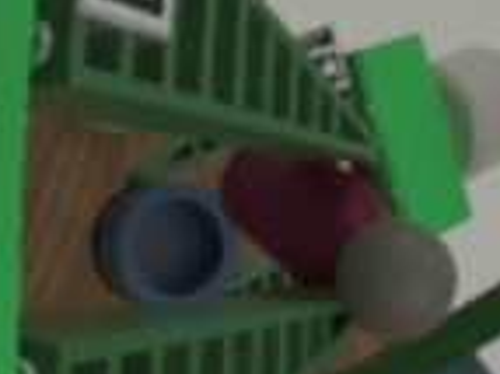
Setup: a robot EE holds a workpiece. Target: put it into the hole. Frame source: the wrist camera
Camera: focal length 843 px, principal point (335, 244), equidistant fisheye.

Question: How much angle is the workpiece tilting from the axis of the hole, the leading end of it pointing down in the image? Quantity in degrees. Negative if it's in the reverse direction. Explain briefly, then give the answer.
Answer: Leading end at (267, 183)
50 mm back along its center line: (387, 272)
If it were straight, that would be at (397, 177)
The difference has a component of 95.2 px down in the image
At about 5.47 px/mm, that's 95.2 / 5.47 = 17.4 mm
Its rear end leans asin(17.4 / 50) = 20° that way, so its leading end points up in the image
=> -20
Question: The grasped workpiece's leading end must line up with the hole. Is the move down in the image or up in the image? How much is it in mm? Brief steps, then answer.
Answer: Leading end at (267, 183), hole at (179, 248)
Gap along the axis ≈ 71.1 mm
Pushed straight in, it lands at (158, 188)
Its miss has a component of 58.8 px up in the image
Scale that way ≈ 3.25 px/mm
Offset = 58.8 / 3.25 = 18.1 mm
=> down, 18.1 mm
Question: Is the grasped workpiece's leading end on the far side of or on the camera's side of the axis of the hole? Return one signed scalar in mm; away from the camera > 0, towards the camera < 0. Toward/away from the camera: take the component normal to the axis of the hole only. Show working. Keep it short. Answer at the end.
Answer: Leading end at (267, 183), hole at (179, 248)
Gap along the axis ≈ 71.1 mm
Pushed straight in, it lands at (158, 188)
Its miss has a component of 23.6 px towards the camera
Scale that way ≈ 3.0 px/mm
Offset = 23.6 / 3.0 = 7.9 mm
=> -7.9
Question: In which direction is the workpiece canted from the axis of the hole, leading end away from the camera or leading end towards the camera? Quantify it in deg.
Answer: towards, 1 degree
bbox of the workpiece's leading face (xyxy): [220, 134, 311, 230]
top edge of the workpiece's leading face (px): (278, 134)
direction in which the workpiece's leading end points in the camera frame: [-0.51, -0.39, 0.77]
